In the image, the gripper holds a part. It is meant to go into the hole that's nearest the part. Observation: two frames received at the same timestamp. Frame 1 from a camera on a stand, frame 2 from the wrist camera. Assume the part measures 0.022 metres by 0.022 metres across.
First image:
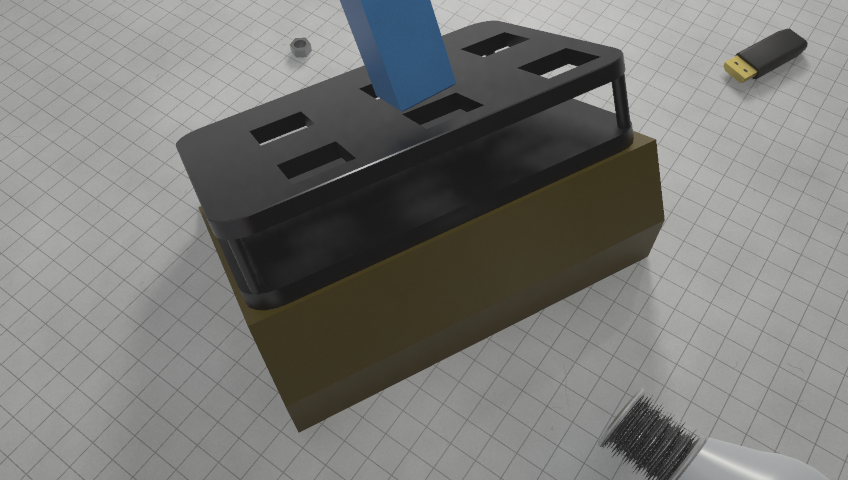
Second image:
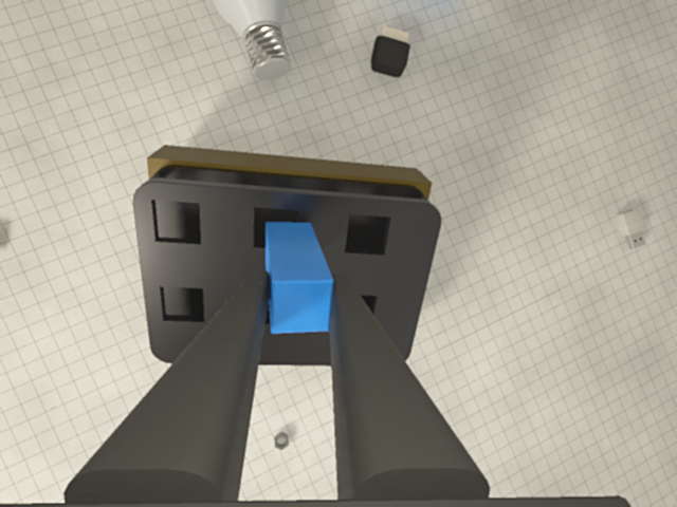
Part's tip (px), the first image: [416, 91]
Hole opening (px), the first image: [442, 109]
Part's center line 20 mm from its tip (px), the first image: [397, 38]
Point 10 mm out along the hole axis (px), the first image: [435, 83]
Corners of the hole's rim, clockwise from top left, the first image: [401, 114], [456, 92], [484, 105], [426, 129]
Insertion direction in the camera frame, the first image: [0.25, 0.84, 0.48]
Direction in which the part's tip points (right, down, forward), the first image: [0.31, 0.78, 0.54]
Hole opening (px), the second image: [275, 229]
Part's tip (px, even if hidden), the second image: [287, 242]
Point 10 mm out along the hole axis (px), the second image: [274, 236]
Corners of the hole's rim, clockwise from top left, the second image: [253, 207], [298, 210], [296, 250], [253, 247]
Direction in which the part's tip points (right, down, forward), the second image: [-0.21, -0.41, 0.89]
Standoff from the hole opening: 9 mm
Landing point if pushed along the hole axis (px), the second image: [287, 235]
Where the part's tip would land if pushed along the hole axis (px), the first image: [422, 114]

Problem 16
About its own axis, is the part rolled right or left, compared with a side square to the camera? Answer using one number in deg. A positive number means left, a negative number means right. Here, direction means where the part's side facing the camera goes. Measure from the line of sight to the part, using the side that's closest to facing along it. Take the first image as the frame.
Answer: -18.8

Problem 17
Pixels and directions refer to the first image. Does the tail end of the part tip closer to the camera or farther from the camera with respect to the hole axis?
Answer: Closer

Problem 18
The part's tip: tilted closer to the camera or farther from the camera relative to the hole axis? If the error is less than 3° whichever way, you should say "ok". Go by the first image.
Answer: Farther

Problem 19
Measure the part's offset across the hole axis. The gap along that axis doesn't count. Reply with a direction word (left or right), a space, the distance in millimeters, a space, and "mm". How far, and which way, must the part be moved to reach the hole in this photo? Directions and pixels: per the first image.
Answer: right 7 mm

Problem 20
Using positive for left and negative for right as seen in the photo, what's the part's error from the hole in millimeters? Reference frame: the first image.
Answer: +7 mm

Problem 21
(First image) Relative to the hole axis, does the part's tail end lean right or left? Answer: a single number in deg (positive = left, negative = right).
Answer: 3.7

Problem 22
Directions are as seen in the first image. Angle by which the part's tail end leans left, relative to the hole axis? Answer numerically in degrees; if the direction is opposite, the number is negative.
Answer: 3.7
